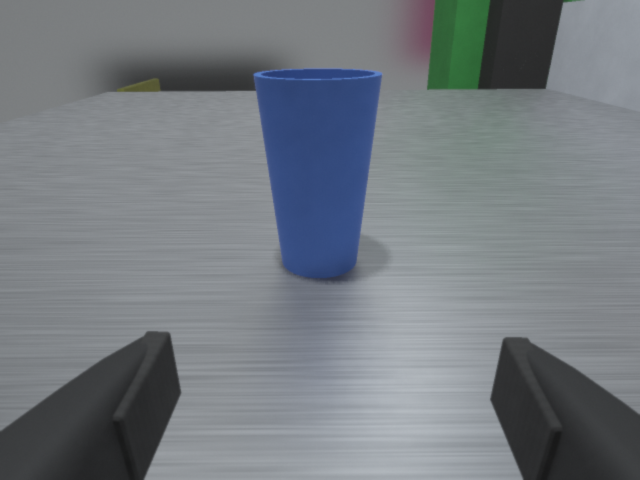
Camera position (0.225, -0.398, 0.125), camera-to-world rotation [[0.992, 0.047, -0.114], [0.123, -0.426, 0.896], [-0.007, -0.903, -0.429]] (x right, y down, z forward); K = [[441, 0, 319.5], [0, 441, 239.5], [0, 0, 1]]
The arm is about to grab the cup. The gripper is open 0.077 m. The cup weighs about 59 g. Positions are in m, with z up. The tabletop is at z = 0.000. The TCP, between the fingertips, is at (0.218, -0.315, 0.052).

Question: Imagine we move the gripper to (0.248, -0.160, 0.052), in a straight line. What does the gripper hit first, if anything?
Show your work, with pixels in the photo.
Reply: Path of the gripper's tip: (334, 366) to (414, 177)
Height above the table: 0.052 m to 0.052 m
After 0.130 m, a finger hits the cup at (318, 175).
Answer: The cup

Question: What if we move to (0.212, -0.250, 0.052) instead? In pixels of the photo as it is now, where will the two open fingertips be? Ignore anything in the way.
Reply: (232, 245) and (436, 247)

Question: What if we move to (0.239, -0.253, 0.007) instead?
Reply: (305, 351) and (496, 354)
